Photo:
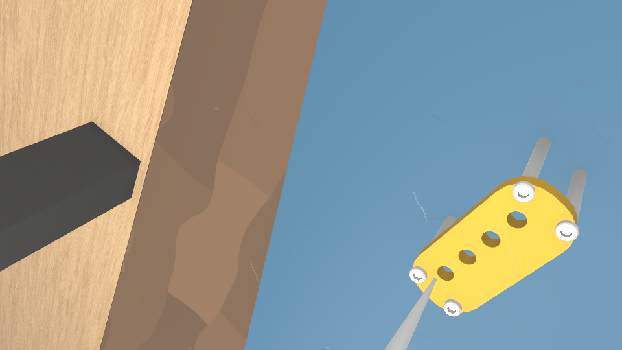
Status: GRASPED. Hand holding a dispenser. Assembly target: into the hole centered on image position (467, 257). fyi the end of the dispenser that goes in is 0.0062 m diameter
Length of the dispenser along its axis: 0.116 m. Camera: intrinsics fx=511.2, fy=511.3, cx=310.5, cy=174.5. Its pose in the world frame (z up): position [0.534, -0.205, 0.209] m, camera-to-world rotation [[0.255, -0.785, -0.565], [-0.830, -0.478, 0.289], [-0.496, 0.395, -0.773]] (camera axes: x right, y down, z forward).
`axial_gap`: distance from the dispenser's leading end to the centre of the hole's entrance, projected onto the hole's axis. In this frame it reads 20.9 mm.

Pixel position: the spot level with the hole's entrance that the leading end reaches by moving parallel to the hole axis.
(452, 248)
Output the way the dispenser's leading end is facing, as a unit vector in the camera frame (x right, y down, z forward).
[0.50, -0.40, 0.77]
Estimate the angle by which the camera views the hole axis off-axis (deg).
36°
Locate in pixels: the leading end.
(435, 279)
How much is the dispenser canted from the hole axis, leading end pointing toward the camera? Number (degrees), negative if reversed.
0
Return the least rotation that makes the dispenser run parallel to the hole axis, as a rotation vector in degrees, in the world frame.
[0, 0, 0]
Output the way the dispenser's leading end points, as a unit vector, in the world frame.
[0.00, 0.00, -1.00]
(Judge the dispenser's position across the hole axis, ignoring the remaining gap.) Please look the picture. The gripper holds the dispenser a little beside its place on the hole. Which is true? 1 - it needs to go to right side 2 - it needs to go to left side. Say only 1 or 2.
1
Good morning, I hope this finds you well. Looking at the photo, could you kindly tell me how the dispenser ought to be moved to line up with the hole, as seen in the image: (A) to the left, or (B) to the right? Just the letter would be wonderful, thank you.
B
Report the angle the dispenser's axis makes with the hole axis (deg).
0°
